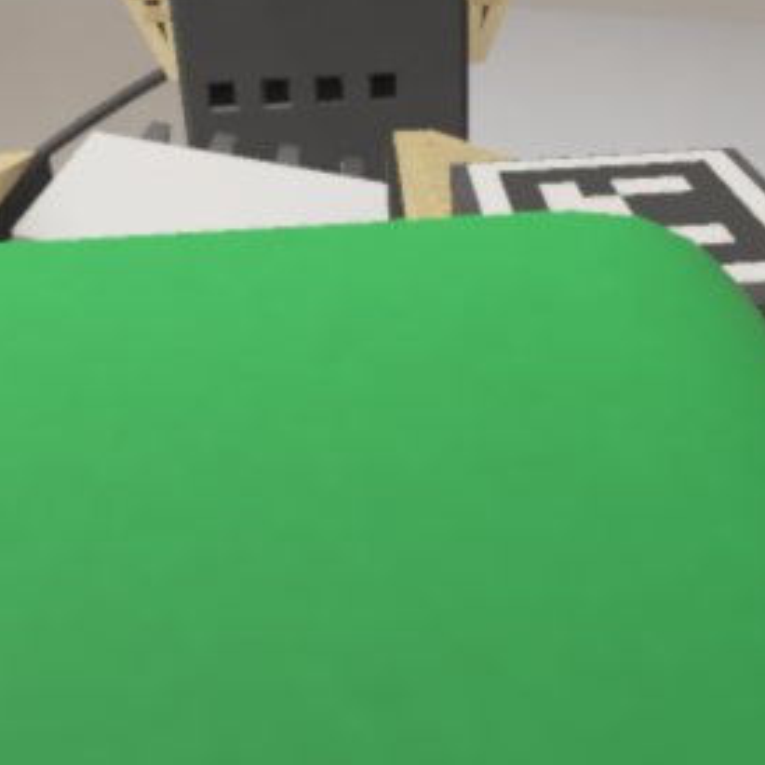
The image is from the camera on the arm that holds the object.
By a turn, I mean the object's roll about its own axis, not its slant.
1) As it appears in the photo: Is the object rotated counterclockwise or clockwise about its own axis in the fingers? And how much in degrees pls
13° clockwise
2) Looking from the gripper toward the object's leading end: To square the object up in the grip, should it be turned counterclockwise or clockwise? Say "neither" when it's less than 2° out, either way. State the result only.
Counterclockwise
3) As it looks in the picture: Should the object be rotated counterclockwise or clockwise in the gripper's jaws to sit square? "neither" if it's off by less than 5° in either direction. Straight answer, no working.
Counterclockwise
